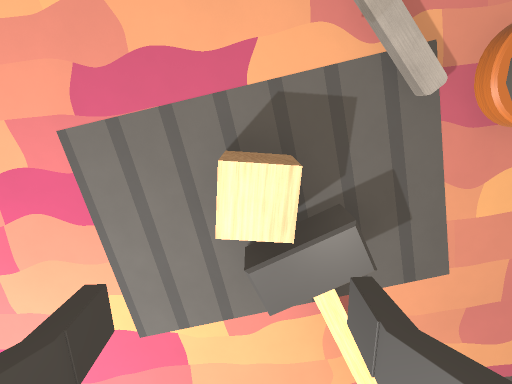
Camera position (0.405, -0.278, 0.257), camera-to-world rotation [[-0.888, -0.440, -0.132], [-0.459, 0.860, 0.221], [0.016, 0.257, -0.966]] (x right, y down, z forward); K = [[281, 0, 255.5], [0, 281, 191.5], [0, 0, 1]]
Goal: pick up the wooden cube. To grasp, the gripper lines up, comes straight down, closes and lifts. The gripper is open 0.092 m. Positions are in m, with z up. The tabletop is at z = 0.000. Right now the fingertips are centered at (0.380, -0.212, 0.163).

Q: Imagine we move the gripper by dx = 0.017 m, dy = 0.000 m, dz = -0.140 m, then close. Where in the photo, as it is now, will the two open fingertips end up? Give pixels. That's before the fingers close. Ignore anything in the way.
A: (170, 193) and (277, 190)

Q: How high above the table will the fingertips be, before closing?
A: 0.023 m

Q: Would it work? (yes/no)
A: no
